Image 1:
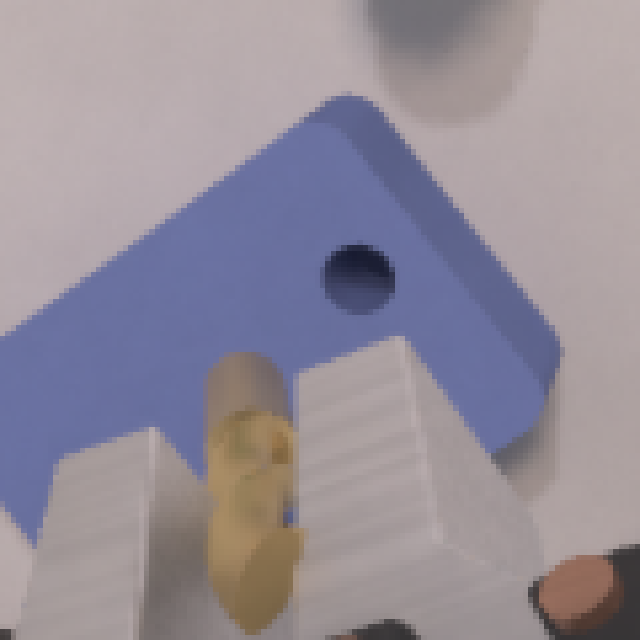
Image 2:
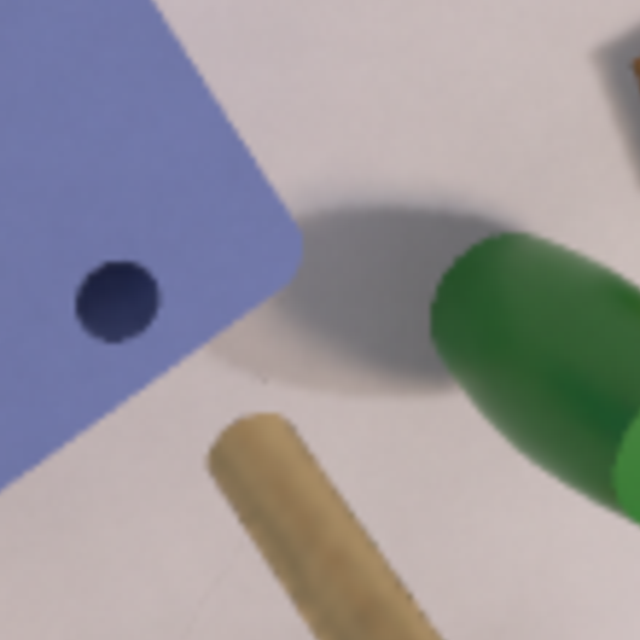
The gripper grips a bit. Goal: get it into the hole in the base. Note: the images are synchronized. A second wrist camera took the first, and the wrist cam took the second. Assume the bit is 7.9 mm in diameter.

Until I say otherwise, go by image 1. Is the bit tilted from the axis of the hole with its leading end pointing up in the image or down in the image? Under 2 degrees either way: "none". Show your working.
Leading end at (244, 388)
50 mm back along its center line: (258, 503)
If it were straight, that would be at (77, 572)
The difference has a component of 77.0 px up in the image
At about 11.92 px/mm, that's 77.0 / 11.92 = 6.5 mm
Its back end leans asin(6.5 / 50) = 7° that way, so its leading end points down in the image
So: Down

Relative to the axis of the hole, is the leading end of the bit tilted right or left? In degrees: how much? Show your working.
Leading end at (244, 388)
50 mm back along its center line: (258, 503)
If it were straight, that would be at (77, 572)
The difference has a component of 174.5 px right
At about 12.9 px/mm, that's 174.5 / 12.9 = 13.5 mm
Its back end leans asin(13.5 / 50) = 16° that way, so its leading end points left
So: 16 degrees left

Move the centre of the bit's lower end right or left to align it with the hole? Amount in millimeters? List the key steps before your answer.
Leading end at (244, 388), hole at (358, 279)
Gap along the axis ≈ 40.3 mm
Pushed straight in, it lands at (332, 288)
Its miss has a component of 26.0 px left
Scale that way ≈ 8.45 px/mm
Offset = 26.0 / 8.45 = 3.1 mm
So: 3.1 mm right

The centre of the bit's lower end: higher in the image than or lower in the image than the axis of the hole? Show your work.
Leading end at (244, 388), hole at (358, 279)
Gap along the axis ≈ 40.3 mm
Pushed straight in, it lands at (332, 288)
Its miss has a component of 10.8 px down in the image
Scale that way ≈ 8.14 px/mm
Offset = 10.8 / 8.14 = 1.3 mm
So: Lower
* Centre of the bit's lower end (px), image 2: (247, 444)
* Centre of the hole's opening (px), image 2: (117, 301)
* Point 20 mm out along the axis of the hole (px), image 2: (181, 381)
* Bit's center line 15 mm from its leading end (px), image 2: (328, 566)
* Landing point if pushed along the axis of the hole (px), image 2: (107, 272)

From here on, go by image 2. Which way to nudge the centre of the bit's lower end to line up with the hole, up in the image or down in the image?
Down

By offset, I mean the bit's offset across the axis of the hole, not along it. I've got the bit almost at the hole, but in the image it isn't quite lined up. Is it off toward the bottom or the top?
top
